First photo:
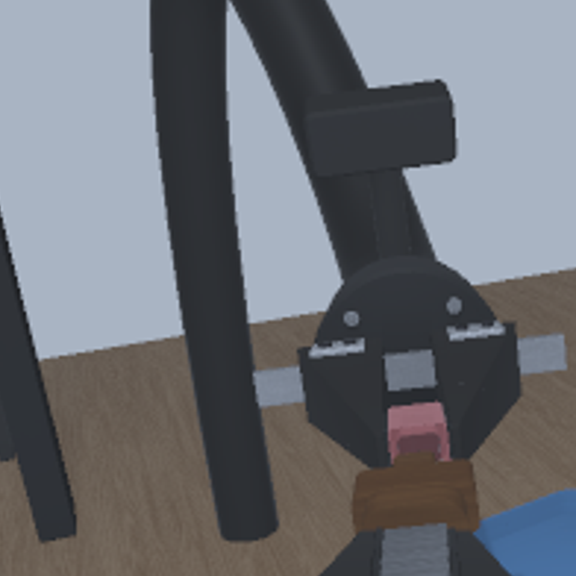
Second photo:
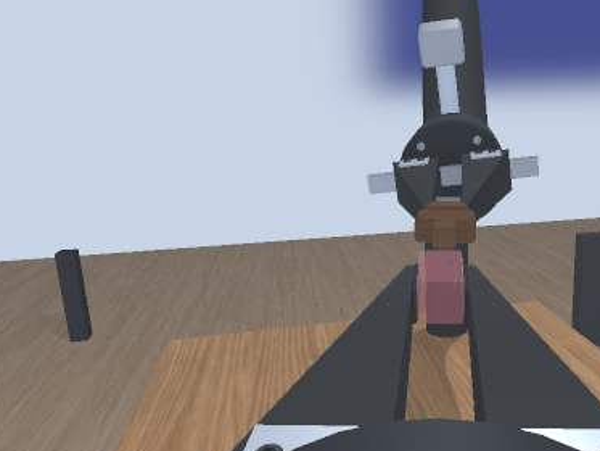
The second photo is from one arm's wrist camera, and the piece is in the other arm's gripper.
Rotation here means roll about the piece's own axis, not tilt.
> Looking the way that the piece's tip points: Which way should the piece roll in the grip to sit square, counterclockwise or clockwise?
Clockwise
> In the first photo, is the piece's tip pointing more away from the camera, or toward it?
Away
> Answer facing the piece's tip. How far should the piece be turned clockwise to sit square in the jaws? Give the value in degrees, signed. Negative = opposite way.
-7
